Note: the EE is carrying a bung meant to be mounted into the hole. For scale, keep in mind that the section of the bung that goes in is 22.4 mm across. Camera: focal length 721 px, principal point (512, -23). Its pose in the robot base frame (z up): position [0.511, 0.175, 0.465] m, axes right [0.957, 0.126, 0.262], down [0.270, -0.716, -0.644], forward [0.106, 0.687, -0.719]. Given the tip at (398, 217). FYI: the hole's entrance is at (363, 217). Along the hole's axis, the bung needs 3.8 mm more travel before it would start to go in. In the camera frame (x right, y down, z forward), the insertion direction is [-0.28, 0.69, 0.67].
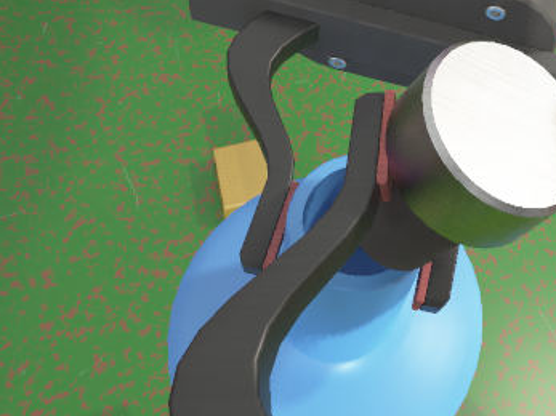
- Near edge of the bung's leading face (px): (384, 266)
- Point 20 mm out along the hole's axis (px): (378, 165)
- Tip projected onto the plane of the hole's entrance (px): (395, 226)

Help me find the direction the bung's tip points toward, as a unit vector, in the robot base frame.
[-0.30, -0.09, -0.95]

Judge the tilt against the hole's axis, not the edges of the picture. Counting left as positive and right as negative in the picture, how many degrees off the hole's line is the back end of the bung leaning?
-17°

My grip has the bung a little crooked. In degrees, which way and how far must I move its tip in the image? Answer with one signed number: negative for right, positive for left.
-17°

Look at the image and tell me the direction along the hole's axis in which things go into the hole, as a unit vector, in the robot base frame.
[-0.01, -0.06, -1.00]

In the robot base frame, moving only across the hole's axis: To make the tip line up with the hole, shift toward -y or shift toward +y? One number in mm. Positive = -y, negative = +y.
0
